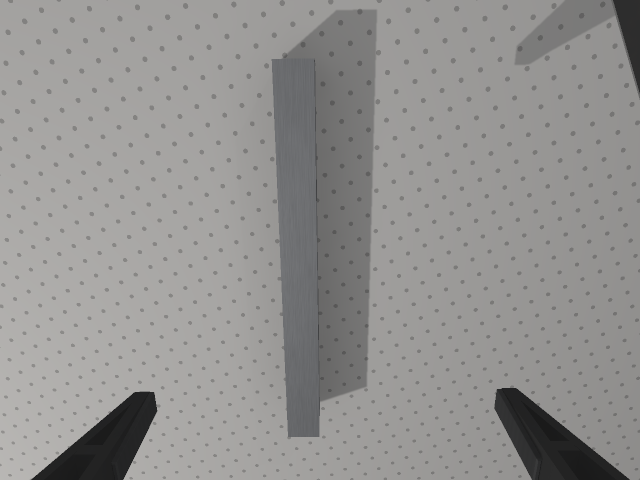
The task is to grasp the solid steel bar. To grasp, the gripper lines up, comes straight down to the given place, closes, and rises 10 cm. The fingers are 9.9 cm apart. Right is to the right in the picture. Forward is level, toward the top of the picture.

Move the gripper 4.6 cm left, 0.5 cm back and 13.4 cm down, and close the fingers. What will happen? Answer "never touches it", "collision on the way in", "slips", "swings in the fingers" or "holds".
holds

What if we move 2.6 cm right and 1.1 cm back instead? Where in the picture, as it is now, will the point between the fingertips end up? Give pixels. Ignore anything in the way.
[412, 429]

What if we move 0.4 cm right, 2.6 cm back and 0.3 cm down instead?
[336, 462]

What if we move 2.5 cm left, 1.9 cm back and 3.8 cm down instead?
[259, 373]

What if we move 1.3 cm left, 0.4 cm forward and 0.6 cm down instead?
[281, 375]
